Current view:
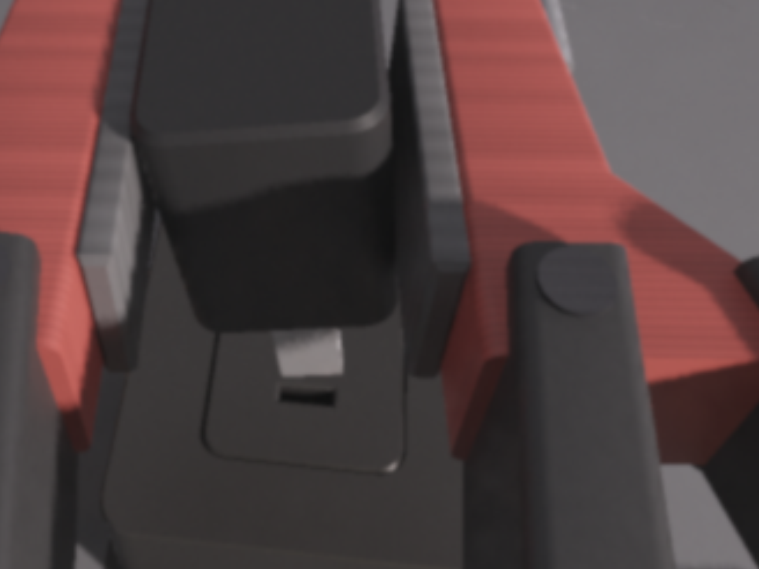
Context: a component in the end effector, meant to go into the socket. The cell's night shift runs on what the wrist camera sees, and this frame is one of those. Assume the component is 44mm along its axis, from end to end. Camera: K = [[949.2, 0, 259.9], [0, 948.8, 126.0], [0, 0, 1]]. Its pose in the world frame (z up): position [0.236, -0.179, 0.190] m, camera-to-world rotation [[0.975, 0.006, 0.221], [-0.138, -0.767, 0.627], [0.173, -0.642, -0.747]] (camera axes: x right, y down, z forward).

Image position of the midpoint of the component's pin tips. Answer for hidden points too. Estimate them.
(311, 317)
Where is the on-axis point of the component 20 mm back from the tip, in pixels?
(292, 205)
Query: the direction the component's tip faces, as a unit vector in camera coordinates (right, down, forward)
[0.13, 0.67, 0.73]
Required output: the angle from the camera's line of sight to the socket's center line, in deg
28.7
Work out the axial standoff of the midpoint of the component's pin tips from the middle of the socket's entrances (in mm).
21.0
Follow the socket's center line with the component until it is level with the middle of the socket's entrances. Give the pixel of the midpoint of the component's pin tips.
(305, 403)
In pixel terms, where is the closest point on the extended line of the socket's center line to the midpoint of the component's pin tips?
(316, 259)
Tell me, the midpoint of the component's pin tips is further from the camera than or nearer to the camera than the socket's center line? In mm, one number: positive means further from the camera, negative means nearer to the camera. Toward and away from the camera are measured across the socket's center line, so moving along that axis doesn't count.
-7.5
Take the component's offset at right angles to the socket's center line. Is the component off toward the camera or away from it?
toward
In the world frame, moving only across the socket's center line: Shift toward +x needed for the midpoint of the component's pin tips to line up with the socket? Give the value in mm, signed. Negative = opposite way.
+1.9
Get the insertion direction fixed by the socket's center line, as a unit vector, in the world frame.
[0.17, -0.04, -0.98]
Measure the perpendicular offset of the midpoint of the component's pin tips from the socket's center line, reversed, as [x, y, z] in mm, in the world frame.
[1.9, 7.3, 0.0]
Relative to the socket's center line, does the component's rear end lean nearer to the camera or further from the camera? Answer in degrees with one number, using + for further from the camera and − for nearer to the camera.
+0.1
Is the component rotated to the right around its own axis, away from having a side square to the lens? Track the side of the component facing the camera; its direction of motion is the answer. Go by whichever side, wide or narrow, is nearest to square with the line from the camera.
No
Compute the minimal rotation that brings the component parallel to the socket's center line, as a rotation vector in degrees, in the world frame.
[2, 7, 0]
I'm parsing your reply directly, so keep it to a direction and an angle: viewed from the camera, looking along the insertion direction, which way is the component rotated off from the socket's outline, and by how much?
counterclockwise 5.0°
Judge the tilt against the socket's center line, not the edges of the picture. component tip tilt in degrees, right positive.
7.4
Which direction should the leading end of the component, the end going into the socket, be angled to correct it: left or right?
left
